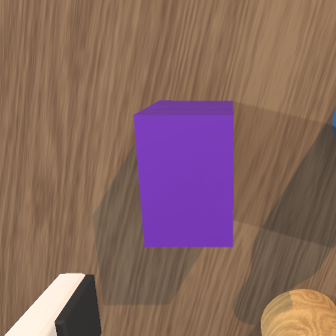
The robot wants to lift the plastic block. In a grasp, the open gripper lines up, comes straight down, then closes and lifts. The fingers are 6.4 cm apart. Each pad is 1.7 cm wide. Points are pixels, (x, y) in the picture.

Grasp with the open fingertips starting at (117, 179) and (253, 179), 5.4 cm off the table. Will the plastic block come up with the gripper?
Yes
